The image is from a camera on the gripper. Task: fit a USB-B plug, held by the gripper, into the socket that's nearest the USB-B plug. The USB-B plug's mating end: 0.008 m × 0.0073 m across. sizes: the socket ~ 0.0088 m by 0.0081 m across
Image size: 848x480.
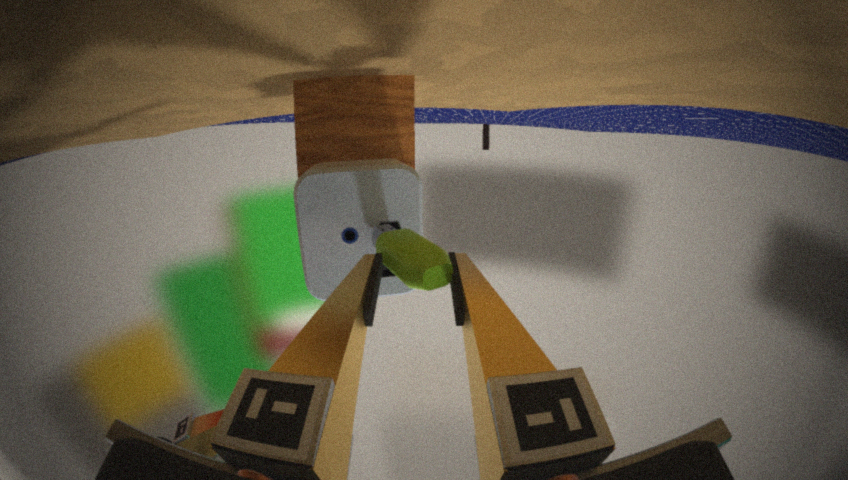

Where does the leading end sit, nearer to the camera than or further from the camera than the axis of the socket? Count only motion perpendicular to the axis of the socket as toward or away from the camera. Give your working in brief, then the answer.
Leading end at (381, 234), socket at (389, 232)
Gap along the axis ≈ 1.4 mm
Pushed straight in, it lands at (381, 232)
Its miss has a component of 2.5 px nearer to the camera
Scale that way ≈ 2.49 px/mm
Offset = 2.5 / 2.49 = 1.0 mm
Answer: Nearer
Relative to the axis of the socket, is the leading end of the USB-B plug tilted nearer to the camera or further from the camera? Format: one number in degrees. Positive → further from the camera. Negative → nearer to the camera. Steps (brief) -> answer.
Leading end at (381, 234)
30 mm back along its center line: (421, 264)
If it were straight, that would be at (391, 265)
The difference has a component of 11.2 px further from the camera
At about 3.09 px/mm, that's 11.2 / 3.09 = 3.6 mm
Its rear end leans asin(3.6 / 30) = 7° that way, so its leading end points nearer to the camera
Answer: -7
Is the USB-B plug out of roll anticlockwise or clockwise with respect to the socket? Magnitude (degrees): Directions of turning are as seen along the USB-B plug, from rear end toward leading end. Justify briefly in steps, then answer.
Across its leading end, its midline runs from (381, 224) to (381, 243)
Matched to the socket, that would run from (381, 224) to (381, 243)
So it's rolled about 0°
Answer: 0°
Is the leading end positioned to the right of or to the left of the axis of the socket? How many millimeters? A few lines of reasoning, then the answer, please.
Leading end at (381, 234), socket at (389, 232)
Gap along the axis ≈ 1.4 mm
Pushed straight in, it lands at (381, 232)
Its miss has a component of 8.0 px to the left
Scale that way ≈ 2.62 px/mm
Offset = 8.0 / 2.62 = 3.1 mm
Answer: Left, 3.1 mm
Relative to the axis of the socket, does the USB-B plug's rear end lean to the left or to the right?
Right
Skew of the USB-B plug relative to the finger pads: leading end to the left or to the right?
Left
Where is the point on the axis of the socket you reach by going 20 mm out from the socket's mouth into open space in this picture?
(396, 251)
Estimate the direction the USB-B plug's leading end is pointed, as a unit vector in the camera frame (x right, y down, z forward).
[-0.51, -0.32, 0.80]
